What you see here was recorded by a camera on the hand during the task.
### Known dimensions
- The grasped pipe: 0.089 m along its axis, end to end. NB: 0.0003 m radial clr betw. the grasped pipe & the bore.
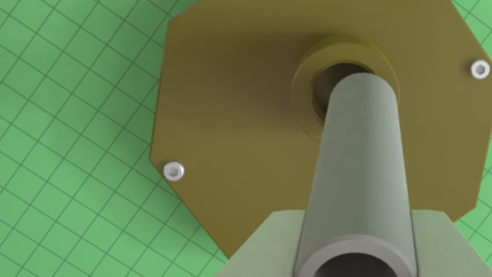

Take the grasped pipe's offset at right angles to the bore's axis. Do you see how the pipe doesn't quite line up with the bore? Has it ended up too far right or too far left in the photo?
It's ended up too far right.
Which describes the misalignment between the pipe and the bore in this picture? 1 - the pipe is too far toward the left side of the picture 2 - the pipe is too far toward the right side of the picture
2
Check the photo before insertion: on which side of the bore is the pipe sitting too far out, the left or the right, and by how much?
The right, 5.2 mm
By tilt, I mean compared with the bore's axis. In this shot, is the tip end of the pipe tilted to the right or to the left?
It's tilted to the right.
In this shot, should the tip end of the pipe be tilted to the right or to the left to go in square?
It should be tilted to the left.
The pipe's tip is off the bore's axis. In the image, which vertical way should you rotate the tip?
Down
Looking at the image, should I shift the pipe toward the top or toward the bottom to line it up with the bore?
Shift it toward the top of the image.
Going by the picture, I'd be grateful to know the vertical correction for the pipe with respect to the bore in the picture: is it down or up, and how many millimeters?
Up, 1.5 mm
